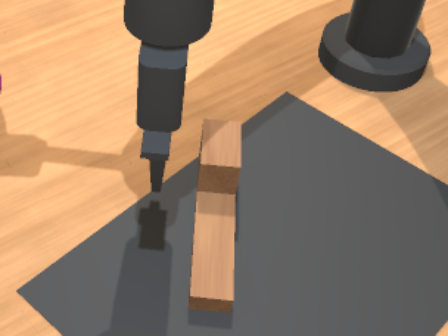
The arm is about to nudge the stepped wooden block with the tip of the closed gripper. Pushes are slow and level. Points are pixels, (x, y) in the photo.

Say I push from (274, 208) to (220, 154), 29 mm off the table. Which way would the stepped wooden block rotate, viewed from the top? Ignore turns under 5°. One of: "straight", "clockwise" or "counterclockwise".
counterclockwise
